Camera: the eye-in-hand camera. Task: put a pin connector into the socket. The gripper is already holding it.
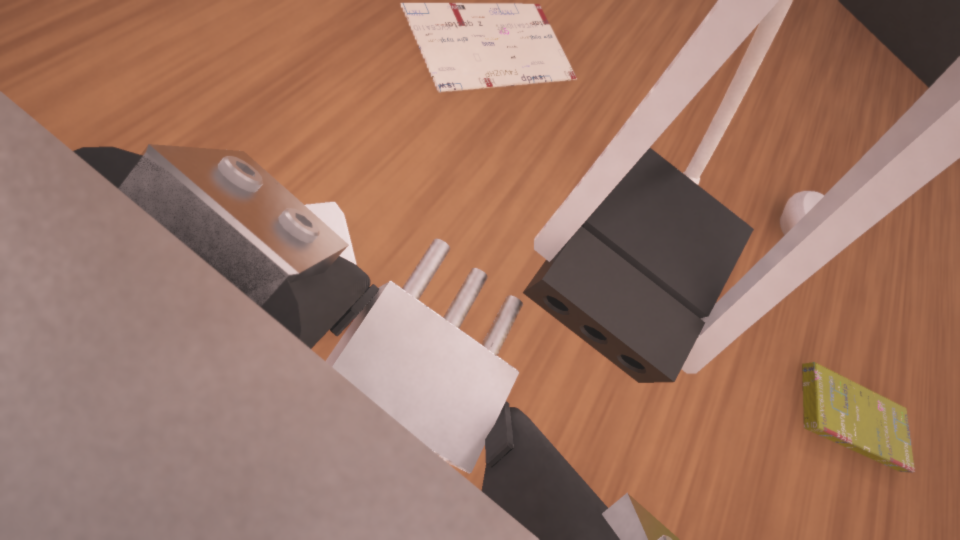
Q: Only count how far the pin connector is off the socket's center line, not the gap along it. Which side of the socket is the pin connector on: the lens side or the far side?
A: the lens side
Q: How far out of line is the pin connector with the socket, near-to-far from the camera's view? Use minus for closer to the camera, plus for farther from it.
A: -3 mm
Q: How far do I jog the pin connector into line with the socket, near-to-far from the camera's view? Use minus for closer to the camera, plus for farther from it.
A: +3 mm
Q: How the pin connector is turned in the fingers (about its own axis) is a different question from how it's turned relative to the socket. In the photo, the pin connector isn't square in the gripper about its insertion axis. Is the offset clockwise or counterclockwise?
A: Clockwise
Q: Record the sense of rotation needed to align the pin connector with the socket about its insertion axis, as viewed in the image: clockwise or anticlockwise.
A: anticlockwise
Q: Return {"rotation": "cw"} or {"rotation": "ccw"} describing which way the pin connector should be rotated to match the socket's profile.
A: {"rotation": "ccw"}
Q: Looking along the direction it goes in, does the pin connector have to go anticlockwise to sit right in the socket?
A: Yes
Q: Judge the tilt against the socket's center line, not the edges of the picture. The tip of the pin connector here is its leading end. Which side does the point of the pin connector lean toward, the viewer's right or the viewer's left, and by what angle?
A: The viewer's left, 8°
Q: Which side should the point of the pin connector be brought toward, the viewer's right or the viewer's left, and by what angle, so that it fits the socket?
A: The viewer's right, 8°
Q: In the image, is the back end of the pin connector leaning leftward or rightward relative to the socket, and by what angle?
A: Rightward, 8°
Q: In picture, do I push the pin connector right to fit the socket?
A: Yes
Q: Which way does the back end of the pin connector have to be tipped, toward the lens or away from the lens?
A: Away from the lens
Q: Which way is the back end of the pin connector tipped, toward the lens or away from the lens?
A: Toward the lens
